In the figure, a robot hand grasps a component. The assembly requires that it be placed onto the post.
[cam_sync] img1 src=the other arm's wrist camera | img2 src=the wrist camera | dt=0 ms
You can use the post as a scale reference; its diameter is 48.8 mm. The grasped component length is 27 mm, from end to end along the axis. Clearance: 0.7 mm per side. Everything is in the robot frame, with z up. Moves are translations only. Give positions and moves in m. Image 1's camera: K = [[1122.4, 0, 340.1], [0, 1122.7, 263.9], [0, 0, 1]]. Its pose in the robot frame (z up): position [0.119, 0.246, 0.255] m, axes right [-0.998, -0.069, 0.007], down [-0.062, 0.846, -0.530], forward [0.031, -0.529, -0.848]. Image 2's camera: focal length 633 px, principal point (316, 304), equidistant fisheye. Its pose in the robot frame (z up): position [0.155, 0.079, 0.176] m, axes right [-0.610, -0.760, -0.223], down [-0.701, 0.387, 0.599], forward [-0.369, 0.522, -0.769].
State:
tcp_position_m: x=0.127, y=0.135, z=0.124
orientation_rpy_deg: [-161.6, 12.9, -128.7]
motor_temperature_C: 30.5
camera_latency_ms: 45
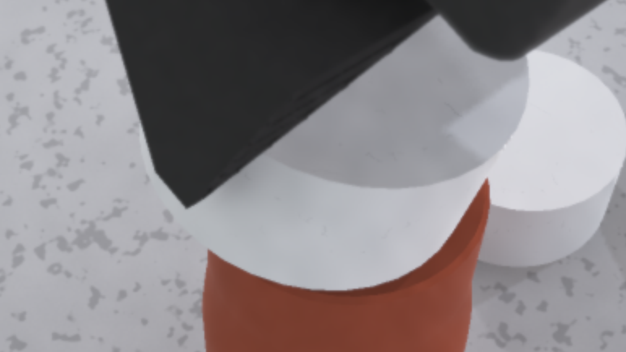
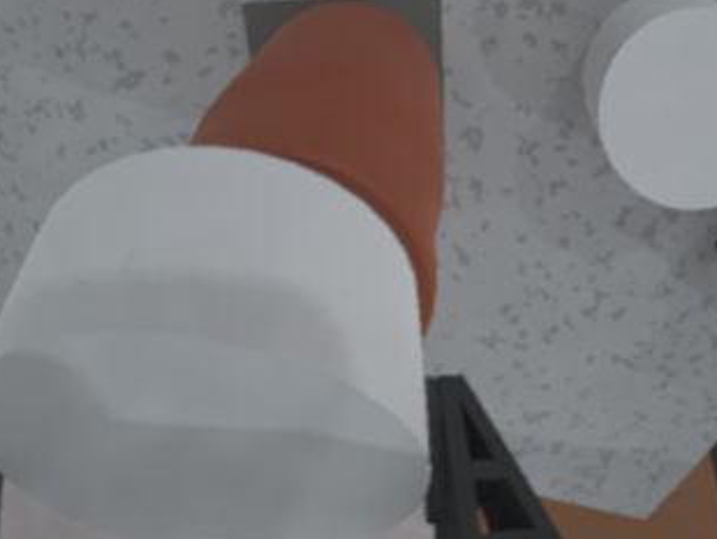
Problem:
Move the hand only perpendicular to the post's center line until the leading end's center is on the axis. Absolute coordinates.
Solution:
x=0.120, y=0.133, z=0.124
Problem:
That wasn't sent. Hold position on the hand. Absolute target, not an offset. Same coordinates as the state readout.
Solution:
x=0.127, y=0.135, z=0.124
